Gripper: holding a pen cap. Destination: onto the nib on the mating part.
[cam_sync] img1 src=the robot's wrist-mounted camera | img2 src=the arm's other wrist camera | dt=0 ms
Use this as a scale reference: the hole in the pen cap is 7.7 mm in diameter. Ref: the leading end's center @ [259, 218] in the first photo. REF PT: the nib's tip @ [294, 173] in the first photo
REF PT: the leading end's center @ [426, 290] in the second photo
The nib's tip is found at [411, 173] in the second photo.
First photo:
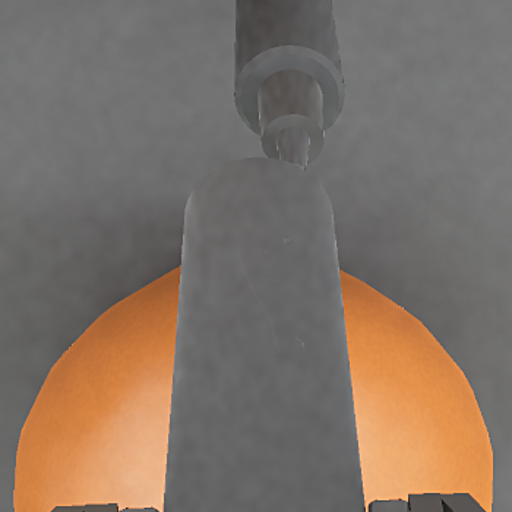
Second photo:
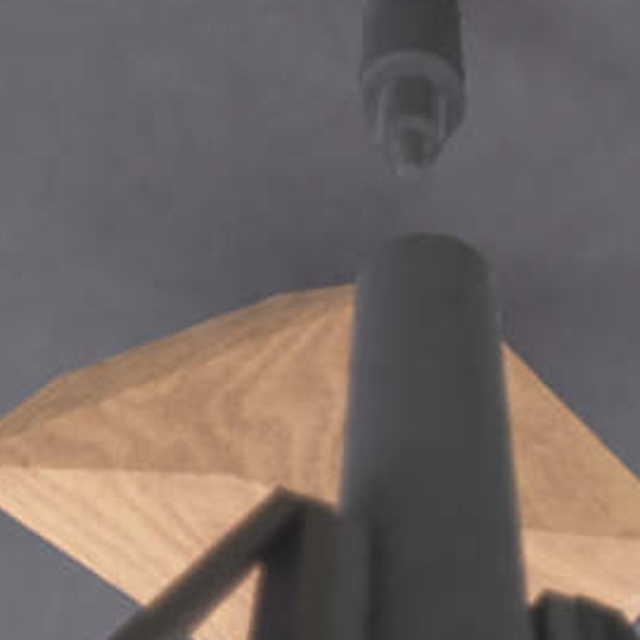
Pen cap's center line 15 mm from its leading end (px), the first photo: [261, 346]
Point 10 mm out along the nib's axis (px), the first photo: [299, 240]
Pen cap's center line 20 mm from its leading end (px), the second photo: [428, 465]
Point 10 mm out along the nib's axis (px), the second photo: [410, 235]
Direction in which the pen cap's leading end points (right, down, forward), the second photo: [-0.06, -0.59, 0.81]
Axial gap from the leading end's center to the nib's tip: 11.5 mm
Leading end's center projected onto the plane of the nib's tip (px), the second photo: [425, 216]
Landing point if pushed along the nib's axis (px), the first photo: [257, 141]
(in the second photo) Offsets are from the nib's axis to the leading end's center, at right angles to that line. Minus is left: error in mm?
1.2 mm
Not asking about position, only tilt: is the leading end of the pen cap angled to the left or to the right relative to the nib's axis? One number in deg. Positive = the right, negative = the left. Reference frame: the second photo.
0.0
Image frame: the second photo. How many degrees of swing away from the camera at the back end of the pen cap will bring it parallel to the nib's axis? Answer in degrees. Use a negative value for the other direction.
0.0
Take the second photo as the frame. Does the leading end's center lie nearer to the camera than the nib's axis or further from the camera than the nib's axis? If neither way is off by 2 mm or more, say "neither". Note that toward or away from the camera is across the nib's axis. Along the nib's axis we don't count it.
Further
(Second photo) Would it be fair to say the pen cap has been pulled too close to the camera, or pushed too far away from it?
pushed
